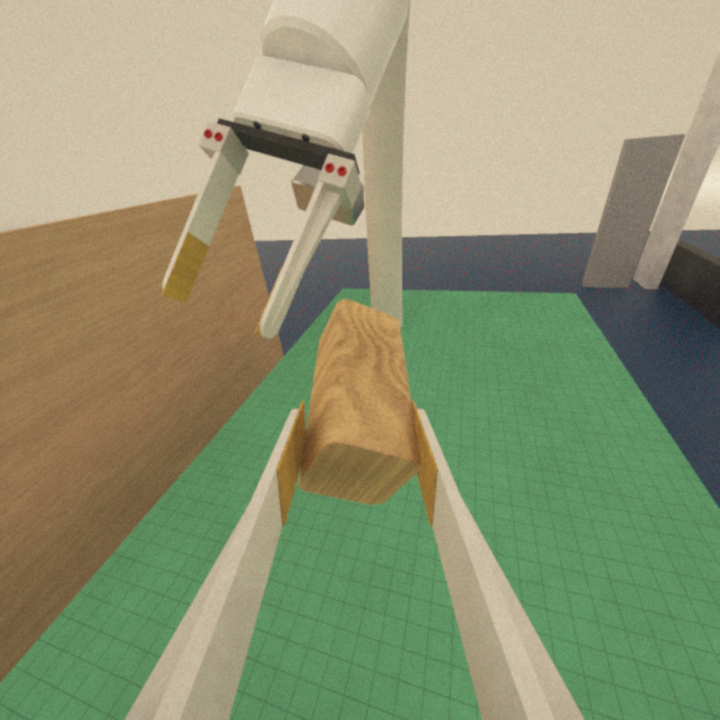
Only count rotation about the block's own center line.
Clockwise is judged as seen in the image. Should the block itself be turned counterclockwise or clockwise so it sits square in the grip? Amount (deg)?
Counterclockwise, 24.2°
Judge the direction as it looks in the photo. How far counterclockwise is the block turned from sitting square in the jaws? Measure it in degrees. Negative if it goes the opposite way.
-24.2
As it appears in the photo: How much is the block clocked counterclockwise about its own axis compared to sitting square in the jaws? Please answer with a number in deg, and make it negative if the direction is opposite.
-24.2
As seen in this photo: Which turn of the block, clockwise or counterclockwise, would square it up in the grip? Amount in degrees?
Counterclockwise, 24.2°
